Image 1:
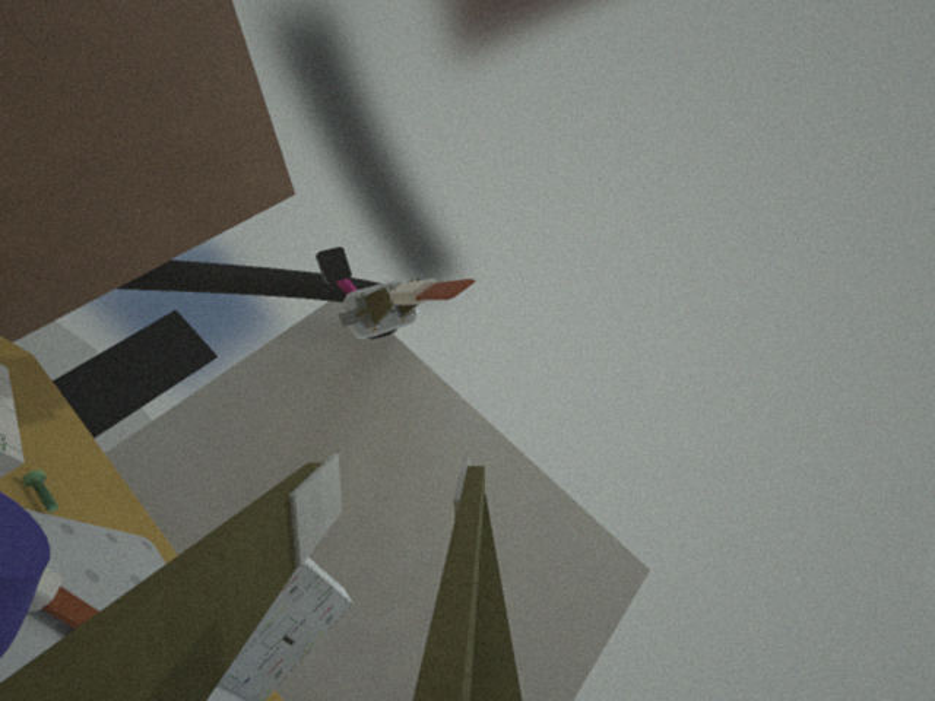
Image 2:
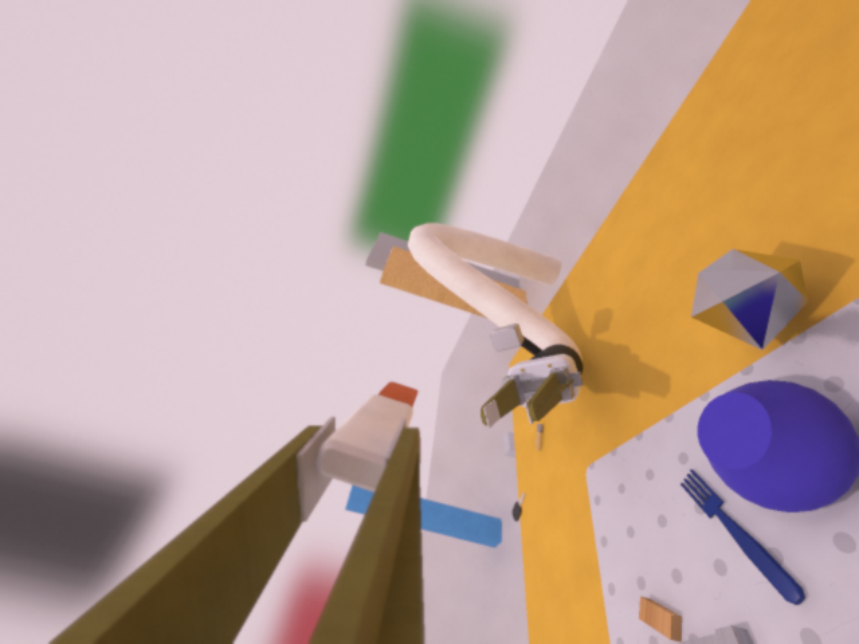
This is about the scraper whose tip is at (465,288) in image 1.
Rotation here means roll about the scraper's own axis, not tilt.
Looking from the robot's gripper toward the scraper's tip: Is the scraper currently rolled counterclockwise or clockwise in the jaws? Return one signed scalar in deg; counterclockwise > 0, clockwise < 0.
-18
